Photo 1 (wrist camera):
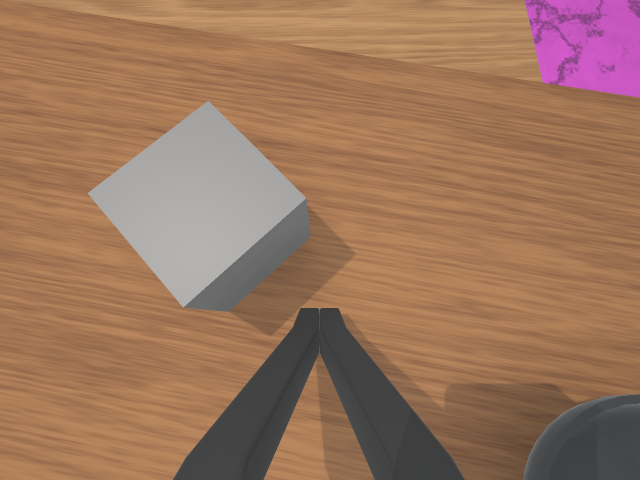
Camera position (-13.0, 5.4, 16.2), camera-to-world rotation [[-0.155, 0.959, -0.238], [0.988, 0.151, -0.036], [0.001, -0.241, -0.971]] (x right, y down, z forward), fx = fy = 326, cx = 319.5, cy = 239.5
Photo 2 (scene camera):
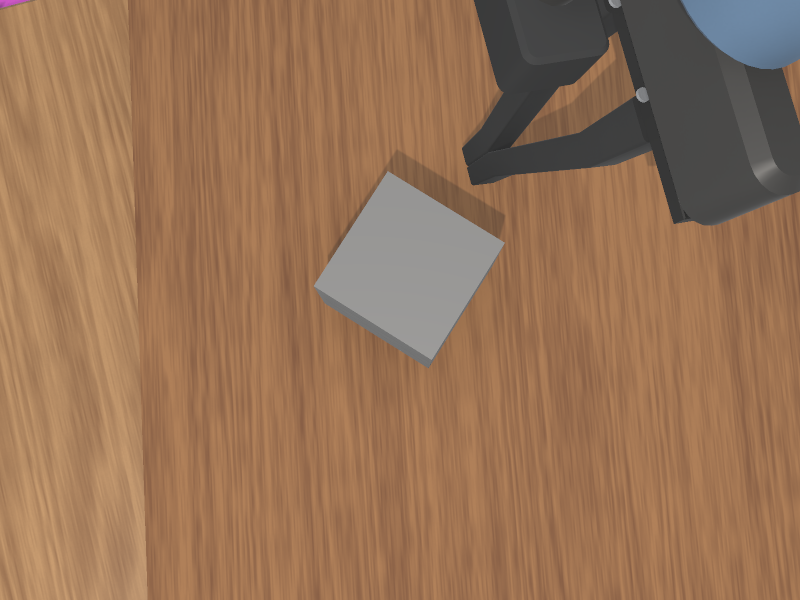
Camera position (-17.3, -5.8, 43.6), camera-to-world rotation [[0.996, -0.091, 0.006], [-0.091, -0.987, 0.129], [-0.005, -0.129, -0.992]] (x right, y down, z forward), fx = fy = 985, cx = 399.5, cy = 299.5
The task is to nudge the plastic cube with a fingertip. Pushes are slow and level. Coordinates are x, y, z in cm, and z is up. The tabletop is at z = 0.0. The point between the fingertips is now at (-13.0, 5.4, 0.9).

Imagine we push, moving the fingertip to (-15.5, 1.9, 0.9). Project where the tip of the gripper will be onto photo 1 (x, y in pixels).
(255, 255)

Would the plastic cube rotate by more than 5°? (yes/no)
no

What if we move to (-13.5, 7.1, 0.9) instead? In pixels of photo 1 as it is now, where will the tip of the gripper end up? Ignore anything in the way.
(356, 316)

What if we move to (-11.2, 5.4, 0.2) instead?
(313, 361)
